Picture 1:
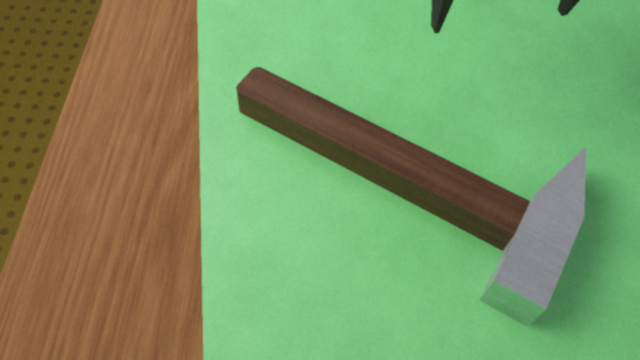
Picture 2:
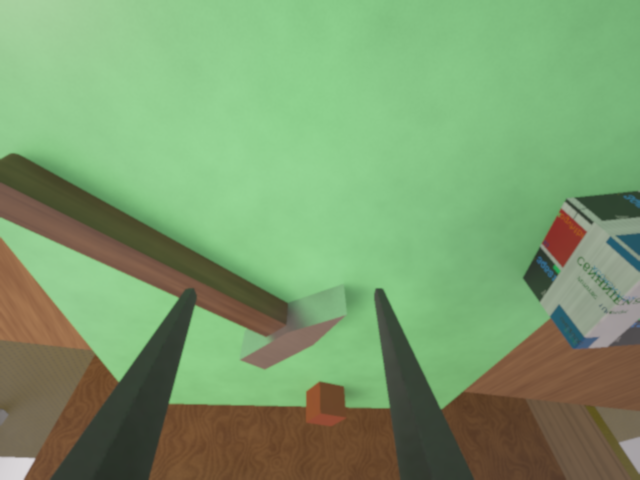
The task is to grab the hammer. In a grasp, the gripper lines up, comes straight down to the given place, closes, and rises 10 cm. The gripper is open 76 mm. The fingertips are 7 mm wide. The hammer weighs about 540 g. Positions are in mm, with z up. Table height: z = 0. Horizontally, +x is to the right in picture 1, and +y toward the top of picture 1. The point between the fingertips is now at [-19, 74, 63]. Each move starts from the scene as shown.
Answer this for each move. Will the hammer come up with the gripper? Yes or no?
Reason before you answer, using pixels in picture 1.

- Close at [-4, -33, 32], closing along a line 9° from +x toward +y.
Open fingertips: [474, 219] and [610, 201]
Their height above the table: 32 mm
Way in: clear.
Between the pads: nothing. They close 5 mm short of it.
Answer: No

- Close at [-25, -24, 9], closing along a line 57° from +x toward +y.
Open fingertips: [459, 266] and [515, 168]
Their height above the table: 9 mm
Way in: clear.
The fingers overlap it by 11 mm from their tips.
Width at the pads: 24 mm
Once gripped, the pads press on it head-on.
Weight: about 540 g
Center of mass: [521, 230], 19 mm horizontally from the middle of where it's gripped
The pads can hold that.
Answer: Yes

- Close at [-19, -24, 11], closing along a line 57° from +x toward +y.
Open fingertips: [472, 264] and [527, 166]
Their height above the table: 11 mm
Way in: clear.
The fingers overlap it by 9 mm from their tips.
Width at the pads: 24 mm
Once gripped, the pads press on it head-on.
Weight: about 540 g
Center of mass: [521, 230], 14 mm horizontally from the middle of where it's gripped
The pads can hold that.
Answer: Yes

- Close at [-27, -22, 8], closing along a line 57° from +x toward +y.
Open fingertips: [453, 263] and [510, 167]
Their height above the table: 8 mm
Way in: clear.
The fingers overlap it by 13 mm from their tips.
Width at the pads: 24 mm
Once gripped, the pads press on it head-on.
Weight: about 540 g
Center of mass: [521, 230], 22 mm horizontally from the middle of where it's gripped
The pads can hold that.
Answer: Yes
